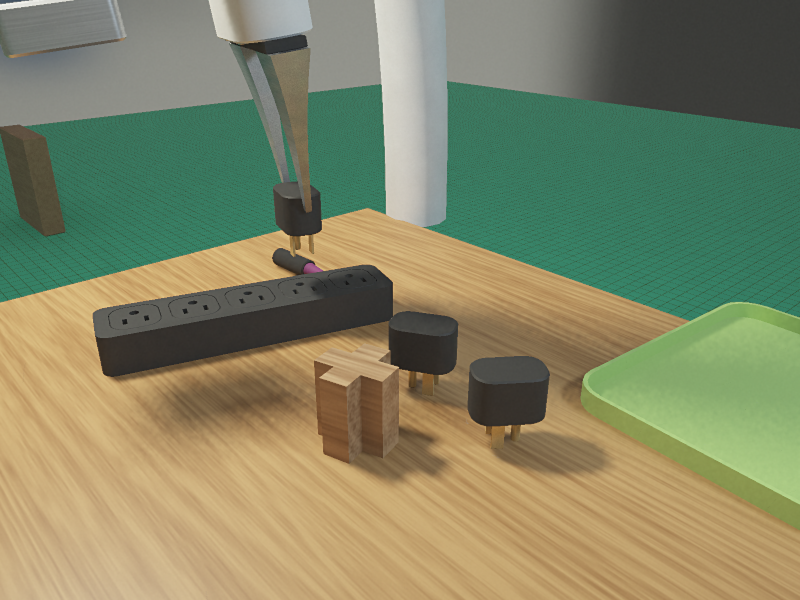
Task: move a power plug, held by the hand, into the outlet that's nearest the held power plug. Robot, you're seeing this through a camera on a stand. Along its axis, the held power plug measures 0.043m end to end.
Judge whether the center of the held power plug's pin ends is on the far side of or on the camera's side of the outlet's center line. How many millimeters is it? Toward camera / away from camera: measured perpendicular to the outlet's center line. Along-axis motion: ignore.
Far side, 0.3 mm
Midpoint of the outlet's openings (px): [302, 287]
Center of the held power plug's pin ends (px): [300, 251]
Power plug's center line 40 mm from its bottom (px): [296, 192]
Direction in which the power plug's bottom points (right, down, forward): [0.00, 0.91, 0.42]
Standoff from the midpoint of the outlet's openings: 25.7 mm
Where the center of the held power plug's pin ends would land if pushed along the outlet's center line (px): [302, 287]
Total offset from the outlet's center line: 0.3 mm
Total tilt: 0.3 degrees
